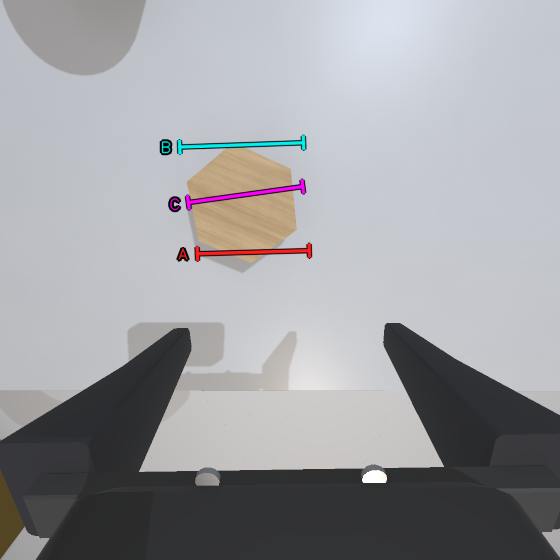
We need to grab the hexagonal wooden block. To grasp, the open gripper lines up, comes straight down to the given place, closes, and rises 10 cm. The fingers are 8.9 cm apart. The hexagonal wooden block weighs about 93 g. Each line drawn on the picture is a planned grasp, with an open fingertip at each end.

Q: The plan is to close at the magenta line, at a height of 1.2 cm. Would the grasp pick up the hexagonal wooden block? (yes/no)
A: yes

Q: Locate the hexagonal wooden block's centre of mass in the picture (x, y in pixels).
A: [245, 204]
